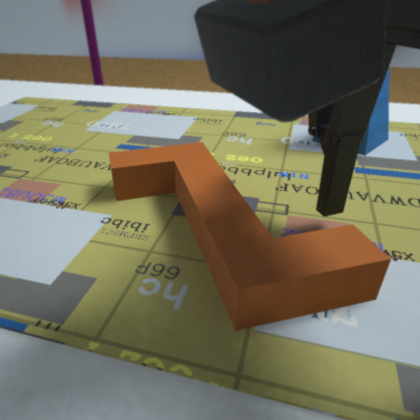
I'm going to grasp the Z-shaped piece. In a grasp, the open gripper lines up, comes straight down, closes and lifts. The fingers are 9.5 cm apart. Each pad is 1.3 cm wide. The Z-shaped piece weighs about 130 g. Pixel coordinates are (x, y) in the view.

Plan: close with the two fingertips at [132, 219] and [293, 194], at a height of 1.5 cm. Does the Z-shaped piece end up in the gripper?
Yes.
